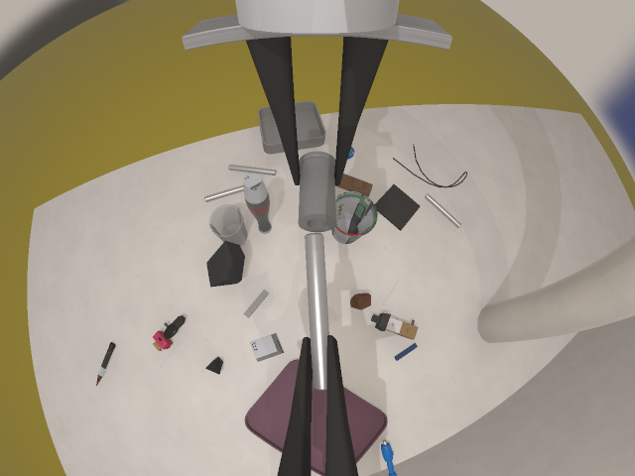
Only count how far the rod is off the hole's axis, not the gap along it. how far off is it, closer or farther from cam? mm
farther, 3.4 mm
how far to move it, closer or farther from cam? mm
closer, 3.4 mm
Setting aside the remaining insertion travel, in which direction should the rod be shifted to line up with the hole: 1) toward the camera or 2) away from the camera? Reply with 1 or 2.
1
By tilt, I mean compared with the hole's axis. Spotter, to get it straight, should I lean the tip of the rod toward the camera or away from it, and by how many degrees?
Away from the camera, 16°
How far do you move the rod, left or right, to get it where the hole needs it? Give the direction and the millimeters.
1.8 mm right
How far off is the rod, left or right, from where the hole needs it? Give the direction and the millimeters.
1.8 mm left
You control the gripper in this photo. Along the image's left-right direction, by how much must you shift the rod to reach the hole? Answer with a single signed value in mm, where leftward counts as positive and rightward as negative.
-1.8 mm
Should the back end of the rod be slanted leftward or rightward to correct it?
It should be slanted leftward.
